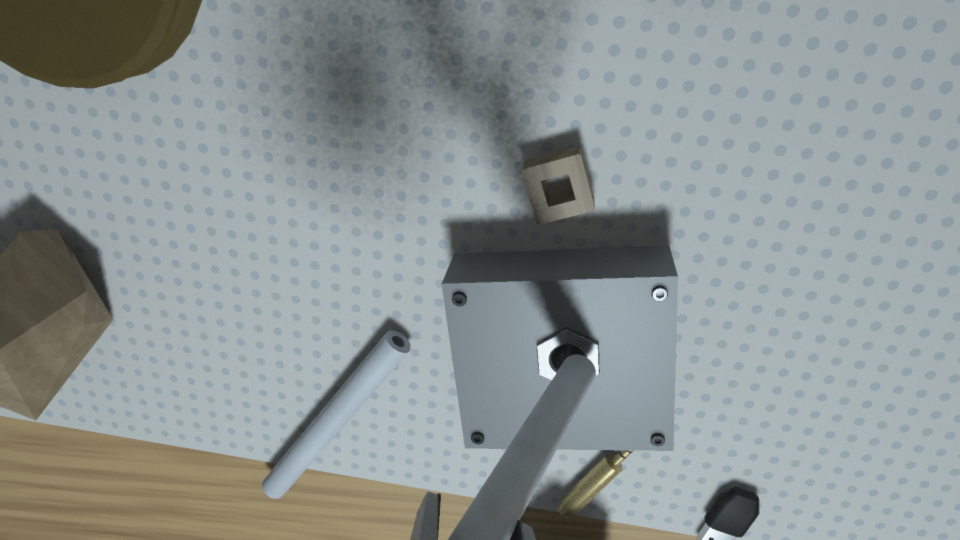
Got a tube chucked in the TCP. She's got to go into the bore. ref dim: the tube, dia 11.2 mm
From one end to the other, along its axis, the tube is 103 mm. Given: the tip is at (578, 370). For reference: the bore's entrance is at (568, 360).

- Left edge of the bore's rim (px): (550, 359)
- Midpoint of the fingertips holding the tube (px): (474, 515)
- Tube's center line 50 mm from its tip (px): (530, 453)
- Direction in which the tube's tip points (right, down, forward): [0.39, -0.31, 0.87]
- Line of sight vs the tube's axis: 29.8°
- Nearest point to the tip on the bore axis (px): (567, 373)
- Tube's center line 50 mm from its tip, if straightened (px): (577, 480)
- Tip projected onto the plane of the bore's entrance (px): (579, 357)

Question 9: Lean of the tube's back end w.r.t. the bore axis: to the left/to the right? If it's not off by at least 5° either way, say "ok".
Left

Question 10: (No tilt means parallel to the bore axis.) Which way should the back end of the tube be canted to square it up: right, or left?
It should be canted right.

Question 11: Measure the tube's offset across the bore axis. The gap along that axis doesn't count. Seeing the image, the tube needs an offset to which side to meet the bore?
The left

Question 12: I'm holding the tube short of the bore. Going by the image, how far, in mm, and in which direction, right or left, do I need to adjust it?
3.6 mm, left

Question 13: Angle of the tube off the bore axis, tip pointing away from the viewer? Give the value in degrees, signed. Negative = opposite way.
7.3

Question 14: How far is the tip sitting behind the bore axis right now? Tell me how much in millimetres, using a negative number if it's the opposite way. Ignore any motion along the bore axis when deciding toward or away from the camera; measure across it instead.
-1.2

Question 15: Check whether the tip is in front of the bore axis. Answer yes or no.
Yes
